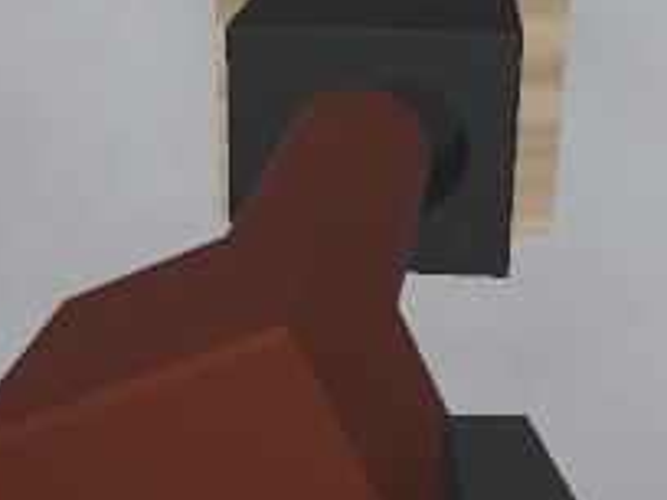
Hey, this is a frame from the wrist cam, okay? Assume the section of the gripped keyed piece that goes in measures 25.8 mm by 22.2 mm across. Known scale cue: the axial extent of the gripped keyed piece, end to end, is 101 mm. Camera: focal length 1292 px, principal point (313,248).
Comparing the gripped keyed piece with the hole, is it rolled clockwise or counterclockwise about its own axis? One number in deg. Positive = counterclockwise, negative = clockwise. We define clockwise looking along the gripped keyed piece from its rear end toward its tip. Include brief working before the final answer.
Across its tip, its midline runs from (325,93) to (386,221)
Matched to the hole, that would run from (357,87) to (355,226)
So it's rolled about 26° counterclockwise
Answer: 26
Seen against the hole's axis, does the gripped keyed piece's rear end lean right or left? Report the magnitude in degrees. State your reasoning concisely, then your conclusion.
Tip at (356,158)
50 mm back along its center line: (302,293)
If it were straight, that would be at (323,282)
The difference has a component of 18.5 px left
At about 8.65 px/mm, that's 18.5 / 8.65 = 2.1 mm
Its rear end leans asin(2.1 / 50) = 2° that way, so its tip points right
Answer: 2° left
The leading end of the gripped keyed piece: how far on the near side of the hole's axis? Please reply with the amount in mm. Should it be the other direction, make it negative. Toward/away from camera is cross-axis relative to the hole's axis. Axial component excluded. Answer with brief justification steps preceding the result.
Tip at (356,158), hole at (395,150)
Gap along the axis ≈ 3.6 mm
Pushed straight in, it lands at (358,151)
Its miss has a component of 8.8 px to the far side
Scale that way ≈ 6.25 px/mm
Offset = 8.8 / 6.25 = 1.4 mm
Answer: -1.4
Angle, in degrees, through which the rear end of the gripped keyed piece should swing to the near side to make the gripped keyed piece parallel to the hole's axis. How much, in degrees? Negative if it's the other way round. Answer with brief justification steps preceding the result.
Tip at (356,158)
50 mm back along its center line: (302,293)
If it were straight, that would be at (323,282)
The difference has a component of 14.8 px to the far side
At about 7.95 px/mm, that's 14.8 / 7.95 = 1.9 mm
Its rear end leans asin(1.9 / 50) = 2° that way, so its tip points to the near side
Answer: 2
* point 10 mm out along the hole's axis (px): (391,169)
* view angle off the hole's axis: 17°
